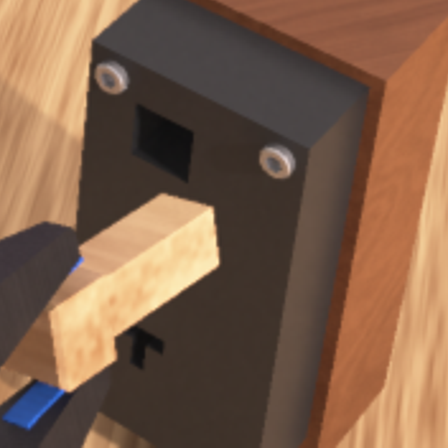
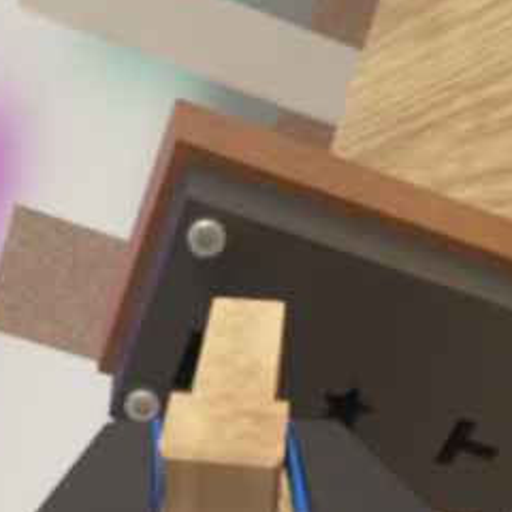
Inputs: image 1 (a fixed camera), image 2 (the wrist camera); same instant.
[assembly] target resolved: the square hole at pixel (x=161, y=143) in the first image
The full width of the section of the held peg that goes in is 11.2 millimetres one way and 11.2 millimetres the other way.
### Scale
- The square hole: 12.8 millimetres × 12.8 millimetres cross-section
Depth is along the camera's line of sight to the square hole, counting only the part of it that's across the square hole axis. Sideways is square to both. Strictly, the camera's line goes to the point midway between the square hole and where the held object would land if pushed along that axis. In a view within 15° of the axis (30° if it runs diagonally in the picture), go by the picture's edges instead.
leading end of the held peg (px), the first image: (190, 229)
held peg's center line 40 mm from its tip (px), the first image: (41, 327)
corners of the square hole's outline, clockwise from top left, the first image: (135, 102), (194, 132), (187, 183), (130, 153)
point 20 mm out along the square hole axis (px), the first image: (101, 201)
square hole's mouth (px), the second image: (213, 367)
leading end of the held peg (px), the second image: (247, 330)
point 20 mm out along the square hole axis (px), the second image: (216, 423)
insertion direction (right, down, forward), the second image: [0.00, -0.57, 0.82]
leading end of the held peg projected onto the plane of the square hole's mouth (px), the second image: (242, 290)
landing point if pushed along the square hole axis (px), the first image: (238, 180)

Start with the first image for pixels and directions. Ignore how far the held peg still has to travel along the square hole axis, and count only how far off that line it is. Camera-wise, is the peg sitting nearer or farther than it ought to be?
nearer

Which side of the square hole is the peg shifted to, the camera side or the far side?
The camera side, 8.0 mm.

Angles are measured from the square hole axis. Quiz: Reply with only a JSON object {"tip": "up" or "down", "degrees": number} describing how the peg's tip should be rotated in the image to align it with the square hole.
{"tip": "up", "degrees": 9}

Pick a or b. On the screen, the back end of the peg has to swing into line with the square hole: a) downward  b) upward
a

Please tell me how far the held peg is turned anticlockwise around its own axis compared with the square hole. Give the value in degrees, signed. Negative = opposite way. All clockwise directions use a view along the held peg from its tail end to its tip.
19

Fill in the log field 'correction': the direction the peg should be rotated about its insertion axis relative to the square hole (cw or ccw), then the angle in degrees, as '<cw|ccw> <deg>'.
cw 19

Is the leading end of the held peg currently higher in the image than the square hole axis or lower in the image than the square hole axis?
lower

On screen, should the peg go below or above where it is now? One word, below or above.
above
